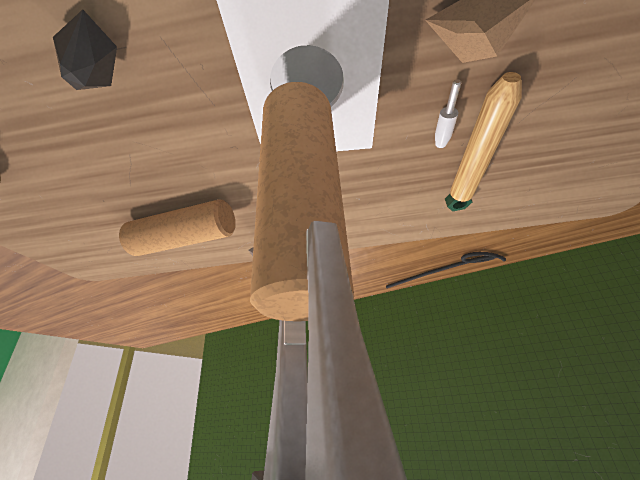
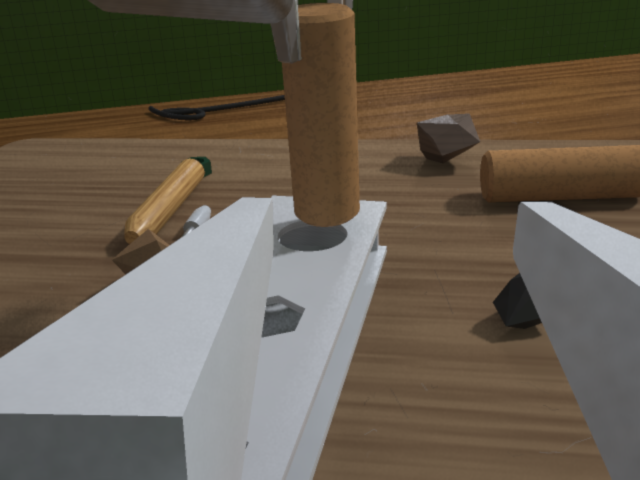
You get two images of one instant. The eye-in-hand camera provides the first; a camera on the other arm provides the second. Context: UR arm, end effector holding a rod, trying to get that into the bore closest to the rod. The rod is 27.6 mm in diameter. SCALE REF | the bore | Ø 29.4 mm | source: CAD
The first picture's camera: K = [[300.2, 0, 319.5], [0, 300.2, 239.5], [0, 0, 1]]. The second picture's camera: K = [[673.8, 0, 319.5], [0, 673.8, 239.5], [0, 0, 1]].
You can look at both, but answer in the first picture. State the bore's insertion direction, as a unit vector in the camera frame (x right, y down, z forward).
[-0.06, -0.87, 0.50]
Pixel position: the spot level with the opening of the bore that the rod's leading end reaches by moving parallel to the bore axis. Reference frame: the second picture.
[327, 227]
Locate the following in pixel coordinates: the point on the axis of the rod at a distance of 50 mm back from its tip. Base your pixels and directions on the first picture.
[300, 208]
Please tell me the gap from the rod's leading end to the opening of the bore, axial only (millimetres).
6.8 mm
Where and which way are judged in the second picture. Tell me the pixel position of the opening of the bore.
[312, 234]
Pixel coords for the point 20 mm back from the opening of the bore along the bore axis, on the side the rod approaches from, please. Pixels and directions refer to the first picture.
[309, 117]
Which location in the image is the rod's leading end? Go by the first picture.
[297, 111]
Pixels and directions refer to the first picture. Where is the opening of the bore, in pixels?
[307, 84]
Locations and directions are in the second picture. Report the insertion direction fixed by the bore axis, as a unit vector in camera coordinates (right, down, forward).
[0.05, 0.89, 0.46]
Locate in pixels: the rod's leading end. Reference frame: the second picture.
[327, 213]
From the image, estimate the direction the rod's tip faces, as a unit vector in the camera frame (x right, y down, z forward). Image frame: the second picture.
[0.05, 0.87, 0.49]
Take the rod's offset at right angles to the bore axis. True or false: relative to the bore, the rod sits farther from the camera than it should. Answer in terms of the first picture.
True
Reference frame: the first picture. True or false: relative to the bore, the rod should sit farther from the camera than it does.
False
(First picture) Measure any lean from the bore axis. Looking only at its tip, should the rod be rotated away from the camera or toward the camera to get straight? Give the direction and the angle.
Toward the camera, 2.0°
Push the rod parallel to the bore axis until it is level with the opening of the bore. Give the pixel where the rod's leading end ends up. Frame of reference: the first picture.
[297, 101]
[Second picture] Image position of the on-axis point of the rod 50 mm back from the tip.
[320, 97]
